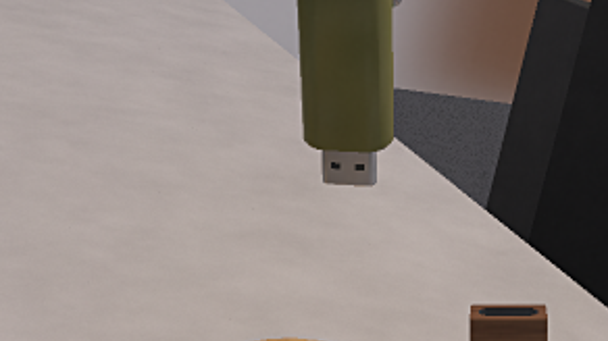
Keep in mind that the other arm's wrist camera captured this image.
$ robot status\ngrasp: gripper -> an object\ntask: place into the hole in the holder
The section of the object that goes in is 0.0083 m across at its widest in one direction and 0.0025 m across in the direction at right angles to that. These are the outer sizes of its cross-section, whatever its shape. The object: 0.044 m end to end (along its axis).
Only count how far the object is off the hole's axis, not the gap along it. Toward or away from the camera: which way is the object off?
Away from the camera
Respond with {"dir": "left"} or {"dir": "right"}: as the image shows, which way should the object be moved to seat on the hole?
{"dir": "right"}
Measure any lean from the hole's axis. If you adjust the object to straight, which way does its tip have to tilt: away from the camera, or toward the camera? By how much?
Toward the camera, 13 degrees
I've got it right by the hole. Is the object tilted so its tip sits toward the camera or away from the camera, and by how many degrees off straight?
Tip away from the camera, 13°
